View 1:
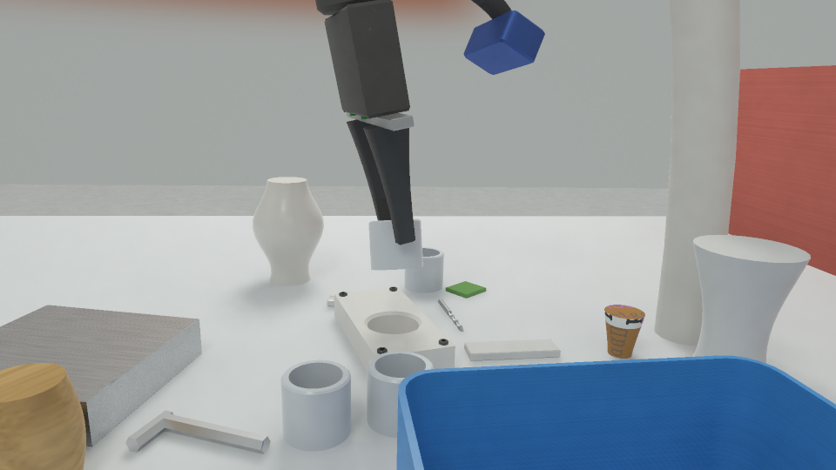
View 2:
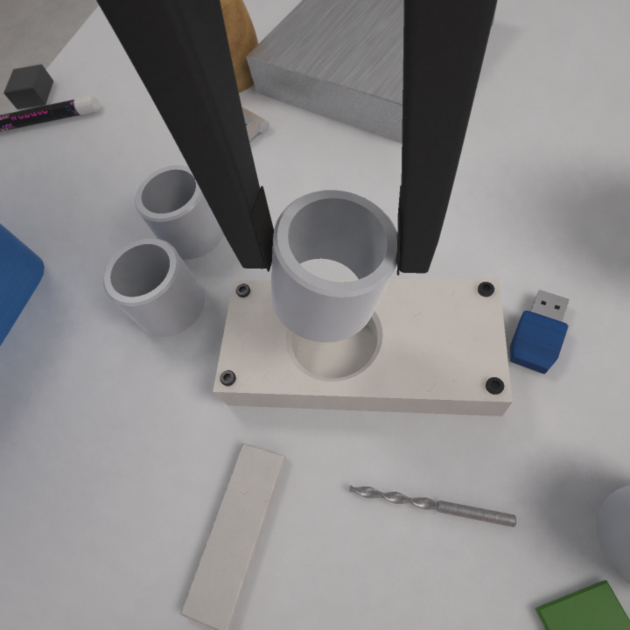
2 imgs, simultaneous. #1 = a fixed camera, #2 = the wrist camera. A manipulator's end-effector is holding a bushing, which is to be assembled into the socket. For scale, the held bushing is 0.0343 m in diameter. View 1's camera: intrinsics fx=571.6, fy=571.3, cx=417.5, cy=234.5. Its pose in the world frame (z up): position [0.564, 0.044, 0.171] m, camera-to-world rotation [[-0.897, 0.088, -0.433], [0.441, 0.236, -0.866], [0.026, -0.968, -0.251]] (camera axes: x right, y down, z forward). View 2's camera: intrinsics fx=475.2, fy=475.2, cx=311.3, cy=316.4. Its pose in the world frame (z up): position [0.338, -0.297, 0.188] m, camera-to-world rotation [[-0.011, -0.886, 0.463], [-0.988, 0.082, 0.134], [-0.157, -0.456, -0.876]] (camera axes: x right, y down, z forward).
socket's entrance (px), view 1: (393, 322)
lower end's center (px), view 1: (397, 267)
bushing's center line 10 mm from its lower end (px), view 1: (396, 252)
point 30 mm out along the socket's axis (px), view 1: (393, 279)
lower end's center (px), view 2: (323, 293)
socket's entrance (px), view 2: (333, 335)
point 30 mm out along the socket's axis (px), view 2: (323, 298)
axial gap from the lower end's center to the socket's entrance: 37.4 mm
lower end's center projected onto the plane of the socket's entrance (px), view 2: (336, 341)
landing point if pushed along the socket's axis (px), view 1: (396, 320)

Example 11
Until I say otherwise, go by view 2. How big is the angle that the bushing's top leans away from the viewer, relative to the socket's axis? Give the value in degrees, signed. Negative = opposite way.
-5

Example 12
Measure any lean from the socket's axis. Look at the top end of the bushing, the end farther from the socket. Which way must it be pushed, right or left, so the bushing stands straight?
Left

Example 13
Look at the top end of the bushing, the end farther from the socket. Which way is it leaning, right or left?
Right

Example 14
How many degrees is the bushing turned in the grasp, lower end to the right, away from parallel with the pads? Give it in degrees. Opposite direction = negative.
-15

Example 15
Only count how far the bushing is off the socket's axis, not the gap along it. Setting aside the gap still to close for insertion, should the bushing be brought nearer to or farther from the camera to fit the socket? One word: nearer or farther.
farther
